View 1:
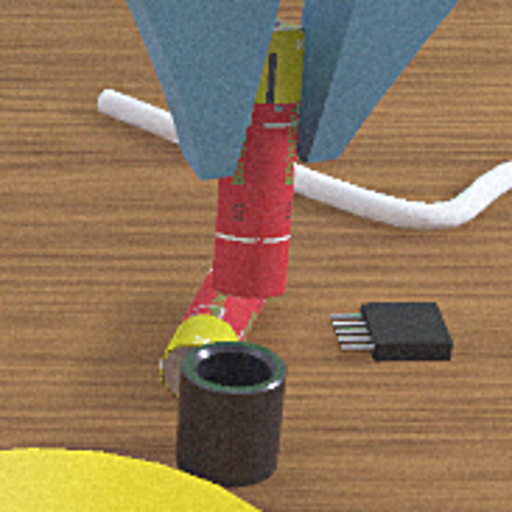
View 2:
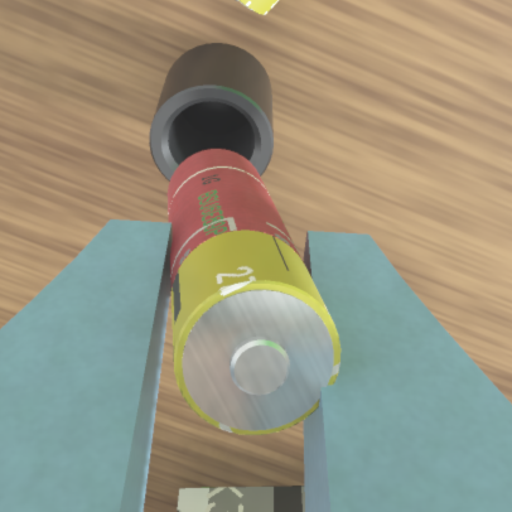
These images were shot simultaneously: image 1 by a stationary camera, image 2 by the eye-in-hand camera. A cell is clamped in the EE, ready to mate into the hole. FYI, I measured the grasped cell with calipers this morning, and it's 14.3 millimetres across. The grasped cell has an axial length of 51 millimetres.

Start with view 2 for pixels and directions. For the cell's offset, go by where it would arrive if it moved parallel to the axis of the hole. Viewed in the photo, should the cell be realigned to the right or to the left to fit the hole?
Left

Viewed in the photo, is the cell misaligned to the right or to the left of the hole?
Right

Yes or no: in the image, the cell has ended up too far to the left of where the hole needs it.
No

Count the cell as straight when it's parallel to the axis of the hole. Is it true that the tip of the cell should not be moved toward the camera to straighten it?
No

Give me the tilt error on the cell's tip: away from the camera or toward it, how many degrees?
Away from the camera, 14°

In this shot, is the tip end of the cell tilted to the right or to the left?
It's tilted to the left.
